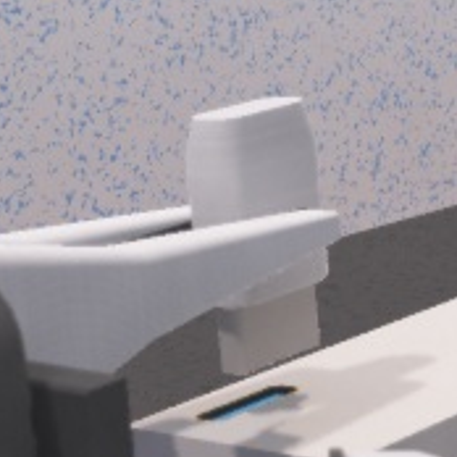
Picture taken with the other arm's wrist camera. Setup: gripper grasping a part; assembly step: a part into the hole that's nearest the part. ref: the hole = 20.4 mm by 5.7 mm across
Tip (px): (271, 358)
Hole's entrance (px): (247, 403)
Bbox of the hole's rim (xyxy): [196, 385, 297, 421]
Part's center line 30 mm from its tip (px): (253, 165)
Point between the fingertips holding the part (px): (278, 218)
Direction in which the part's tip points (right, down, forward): [0.10, 0.99, 0.09]
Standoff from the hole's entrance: 6.9 mm
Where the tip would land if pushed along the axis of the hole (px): (276, 402)
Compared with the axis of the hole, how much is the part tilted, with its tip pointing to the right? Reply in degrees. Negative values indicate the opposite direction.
-0.1
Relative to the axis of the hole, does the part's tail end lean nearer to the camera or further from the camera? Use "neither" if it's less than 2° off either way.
neither
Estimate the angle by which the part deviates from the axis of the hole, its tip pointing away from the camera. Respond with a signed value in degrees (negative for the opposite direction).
+1.1
